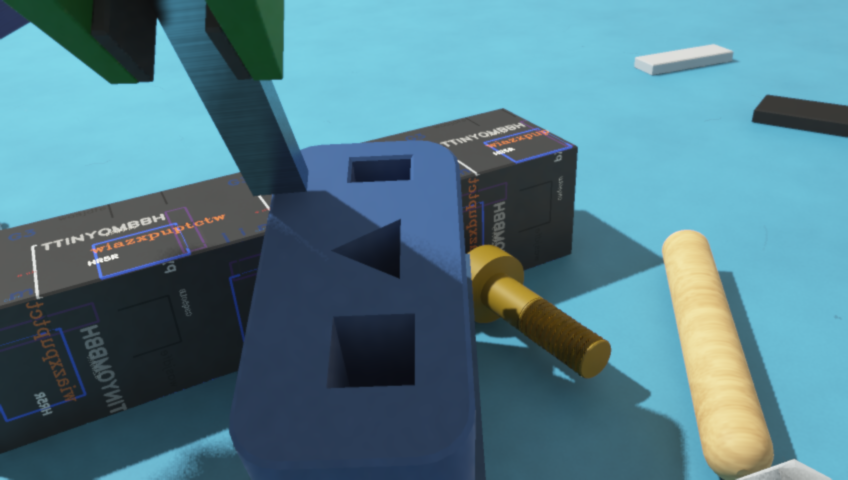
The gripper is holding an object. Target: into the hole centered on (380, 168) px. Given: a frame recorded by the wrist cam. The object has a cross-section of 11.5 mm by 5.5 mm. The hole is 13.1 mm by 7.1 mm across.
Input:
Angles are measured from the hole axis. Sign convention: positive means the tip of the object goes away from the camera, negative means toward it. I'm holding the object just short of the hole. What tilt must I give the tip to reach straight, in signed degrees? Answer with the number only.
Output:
-9

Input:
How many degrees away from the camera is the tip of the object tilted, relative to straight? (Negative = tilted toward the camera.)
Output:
9°

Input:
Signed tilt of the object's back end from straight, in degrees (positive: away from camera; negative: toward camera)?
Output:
-9°

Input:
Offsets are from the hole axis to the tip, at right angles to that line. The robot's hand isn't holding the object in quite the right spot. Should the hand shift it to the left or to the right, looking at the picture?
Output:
It should shift it to the right.

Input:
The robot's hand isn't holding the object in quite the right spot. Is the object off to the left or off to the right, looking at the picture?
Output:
It's off to the left.

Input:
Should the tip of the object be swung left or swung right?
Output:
It should be swung left.

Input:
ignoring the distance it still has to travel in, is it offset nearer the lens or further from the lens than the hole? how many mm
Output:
nearer the lens, 2.4 mm

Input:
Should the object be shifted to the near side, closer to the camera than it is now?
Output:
No
